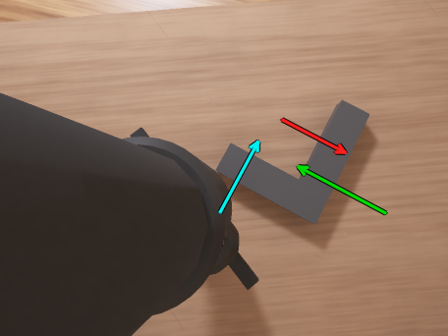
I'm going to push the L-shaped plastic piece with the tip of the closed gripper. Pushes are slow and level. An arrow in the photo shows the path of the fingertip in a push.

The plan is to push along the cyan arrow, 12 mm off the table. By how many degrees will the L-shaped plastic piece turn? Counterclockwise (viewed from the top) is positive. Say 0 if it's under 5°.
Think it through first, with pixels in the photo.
The push goes from (220, 212) to (257, 142).
In the photo, it goes mostly up.
The center of mass is at (299, 167).
The push's line passes left of the center of mass.
Pushing up, left of the center of mass, turns it clockwise.
Answer: -32
